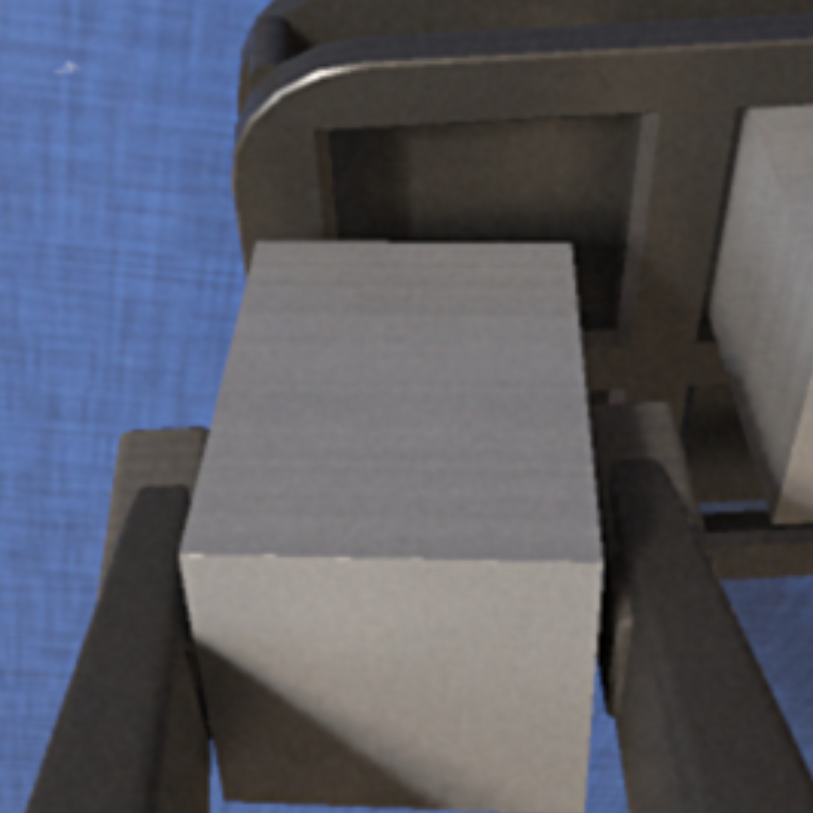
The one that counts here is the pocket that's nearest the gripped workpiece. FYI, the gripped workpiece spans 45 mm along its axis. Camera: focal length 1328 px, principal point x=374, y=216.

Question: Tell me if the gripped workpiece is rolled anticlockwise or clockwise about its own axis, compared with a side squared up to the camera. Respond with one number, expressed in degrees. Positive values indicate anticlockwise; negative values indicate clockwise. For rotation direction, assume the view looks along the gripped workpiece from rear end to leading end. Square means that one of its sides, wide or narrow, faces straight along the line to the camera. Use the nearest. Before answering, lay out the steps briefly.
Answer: Across its leading end, its midline runs from x=269, y=363 to x=565, y=365
Square to the camera, that would run from x=269, y=354 to x=564, y=374
So it's rolled about 4° anticlockwise
So: +4

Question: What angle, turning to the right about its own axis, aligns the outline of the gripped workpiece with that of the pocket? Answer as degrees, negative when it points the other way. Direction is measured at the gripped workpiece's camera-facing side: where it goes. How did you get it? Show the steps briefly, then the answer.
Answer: Across its leading end, its midline runs from x=269, y=363 to x=565, y=365
Matched to the pocket, that would run from x=269, y=362 to x=565, y=366
So it's rolled about 0°
So: 0

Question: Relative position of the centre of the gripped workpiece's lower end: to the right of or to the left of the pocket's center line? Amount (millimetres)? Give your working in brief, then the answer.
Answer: Leading end at x=416, y=364, pocket at x=484, y=246
Gap along the axis ≈ 13.6 mm
Pushed straight in, it lands at x=410, y=282
Its miss has a component of 77.7 px to the left
Scale that way ≈ 8.12 px/mm
Offset = 77.7 / 8.12 = 9.6 mm
So: 9.6 mm left

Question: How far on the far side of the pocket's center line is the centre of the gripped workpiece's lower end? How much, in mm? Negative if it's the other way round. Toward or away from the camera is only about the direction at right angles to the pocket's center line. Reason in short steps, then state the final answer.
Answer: Leading end at x=416, y=364, pocket at x=484, y=246
Gap along the axis ≈ 13.6 mm
Pushed straight in, it lands at x=410, y=282
Its miss has a component of 28.2 px further from the camera
Scale that way ≈ 5.82 px/mm
Offset = 28.2 / 5.82 = 4.8 mm
So: +4.8

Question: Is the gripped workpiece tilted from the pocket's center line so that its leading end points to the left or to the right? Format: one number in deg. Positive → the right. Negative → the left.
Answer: +5

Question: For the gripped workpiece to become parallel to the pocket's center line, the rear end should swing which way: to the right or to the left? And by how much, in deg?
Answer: 5° right

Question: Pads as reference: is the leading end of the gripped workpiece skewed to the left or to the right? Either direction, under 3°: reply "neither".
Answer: Right

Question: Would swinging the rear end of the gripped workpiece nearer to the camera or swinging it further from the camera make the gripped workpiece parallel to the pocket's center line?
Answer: Further

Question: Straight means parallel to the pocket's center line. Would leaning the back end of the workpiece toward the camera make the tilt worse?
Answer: Yes
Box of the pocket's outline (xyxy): [328, 123, 644, 353]
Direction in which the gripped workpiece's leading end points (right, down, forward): [0.07, -0.55, 0.83]
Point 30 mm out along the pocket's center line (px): x=511, y=441
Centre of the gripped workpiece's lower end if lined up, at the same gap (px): x=495, y=328
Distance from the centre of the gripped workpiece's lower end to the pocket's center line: 10.7 mm
